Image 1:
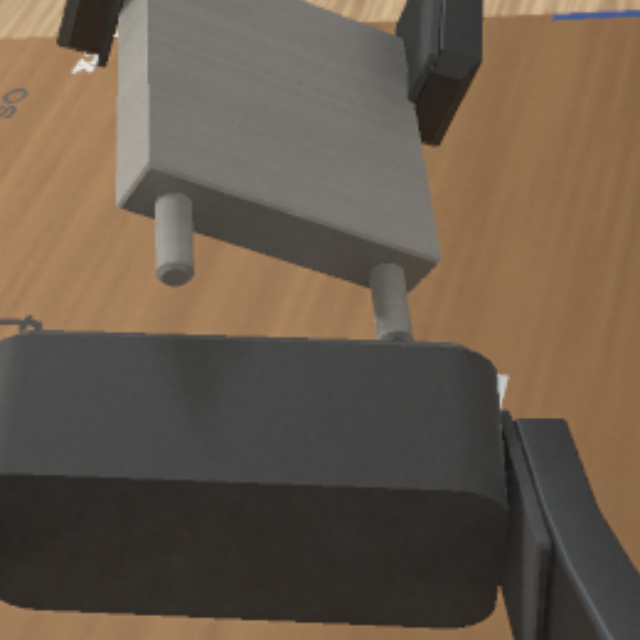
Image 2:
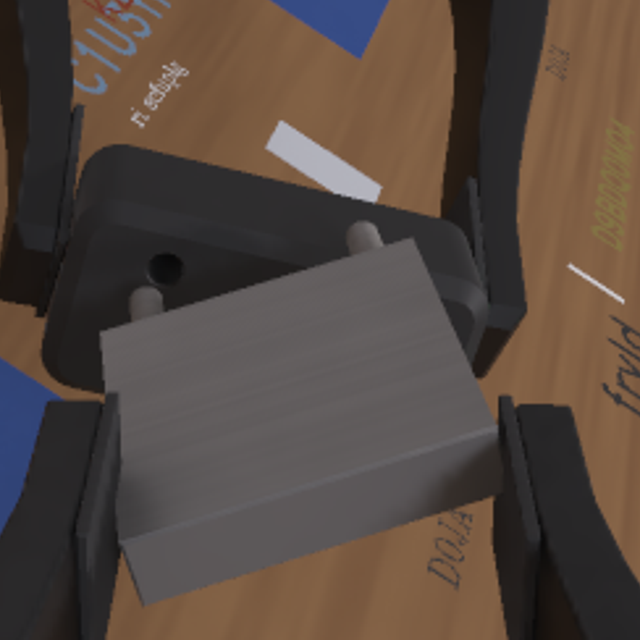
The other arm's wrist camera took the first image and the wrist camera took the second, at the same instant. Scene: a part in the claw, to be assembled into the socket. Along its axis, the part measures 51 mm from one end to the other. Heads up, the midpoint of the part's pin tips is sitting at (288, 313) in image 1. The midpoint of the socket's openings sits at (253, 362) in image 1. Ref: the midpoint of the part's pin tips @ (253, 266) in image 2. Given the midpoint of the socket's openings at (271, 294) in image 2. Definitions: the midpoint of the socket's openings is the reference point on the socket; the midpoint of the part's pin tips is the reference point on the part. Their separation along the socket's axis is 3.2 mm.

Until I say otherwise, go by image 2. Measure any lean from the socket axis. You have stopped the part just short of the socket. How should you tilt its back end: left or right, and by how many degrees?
Left, 5.3°
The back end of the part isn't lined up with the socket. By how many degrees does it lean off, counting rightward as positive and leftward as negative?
+5.3°
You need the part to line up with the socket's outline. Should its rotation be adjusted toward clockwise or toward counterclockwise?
It should be adjusted toward clockwise.
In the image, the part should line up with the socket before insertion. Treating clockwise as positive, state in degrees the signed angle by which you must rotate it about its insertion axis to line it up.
+30.4°
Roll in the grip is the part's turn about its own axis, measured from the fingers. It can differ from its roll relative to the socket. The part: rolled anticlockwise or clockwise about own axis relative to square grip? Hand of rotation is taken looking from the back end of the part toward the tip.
anticlockwise
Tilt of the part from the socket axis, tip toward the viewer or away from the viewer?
toward
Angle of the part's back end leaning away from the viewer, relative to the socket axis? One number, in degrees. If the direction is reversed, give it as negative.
1.8
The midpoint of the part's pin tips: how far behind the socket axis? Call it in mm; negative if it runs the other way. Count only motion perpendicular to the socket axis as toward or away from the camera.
-6.1
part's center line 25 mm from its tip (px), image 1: (275, 149)
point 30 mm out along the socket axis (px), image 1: (264, 165)
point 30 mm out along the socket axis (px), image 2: (283, 424)
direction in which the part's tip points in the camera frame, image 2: [-0.16, -0.35, 0.92]
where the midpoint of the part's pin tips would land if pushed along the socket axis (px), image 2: (252, 254)
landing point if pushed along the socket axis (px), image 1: (287, 336)
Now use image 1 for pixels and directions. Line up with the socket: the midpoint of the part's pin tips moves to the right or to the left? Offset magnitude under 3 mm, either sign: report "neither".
left
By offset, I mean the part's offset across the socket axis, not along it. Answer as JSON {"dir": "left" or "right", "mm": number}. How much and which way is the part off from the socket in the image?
{"dir": "right", "mm": 3.7}
